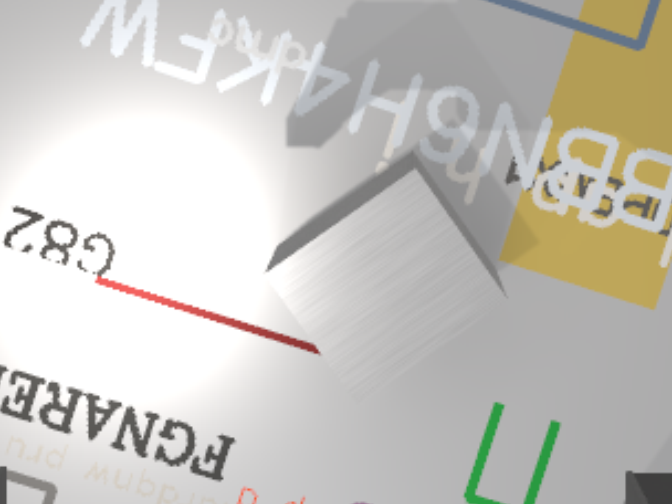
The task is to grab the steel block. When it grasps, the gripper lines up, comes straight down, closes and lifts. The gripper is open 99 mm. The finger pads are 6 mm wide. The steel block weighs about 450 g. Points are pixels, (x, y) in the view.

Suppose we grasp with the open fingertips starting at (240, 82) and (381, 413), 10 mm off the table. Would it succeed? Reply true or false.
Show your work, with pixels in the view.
Way in: clear.
The fingers overlap it by 19 mm from their tips.
Width at the pads: 41 mm
Once gripped, the pads press on it head-on.
Weight: about 450 g
Center of mass: (386, 271), 19 mm horizontally from the middle of where it's gripped
The pads can hold that.
Answer: true
